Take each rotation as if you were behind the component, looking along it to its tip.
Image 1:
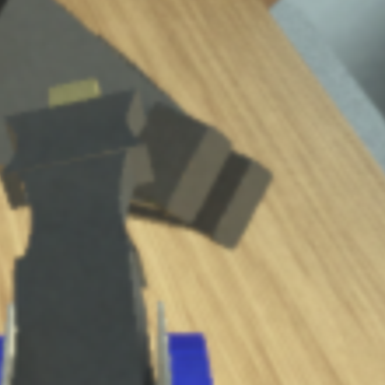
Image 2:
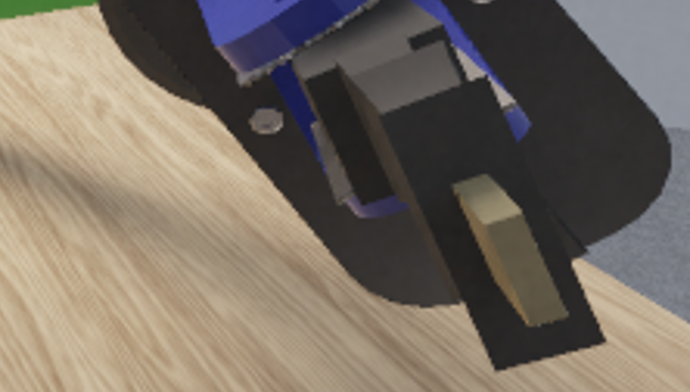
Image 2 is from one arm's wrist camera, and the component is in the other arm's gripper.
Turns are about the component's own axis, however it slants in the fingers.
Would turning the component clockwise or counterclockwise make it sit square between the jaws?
Clockwise
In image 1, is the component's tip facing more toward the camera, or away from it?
Away
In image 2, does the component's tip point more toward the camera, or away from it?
Toward
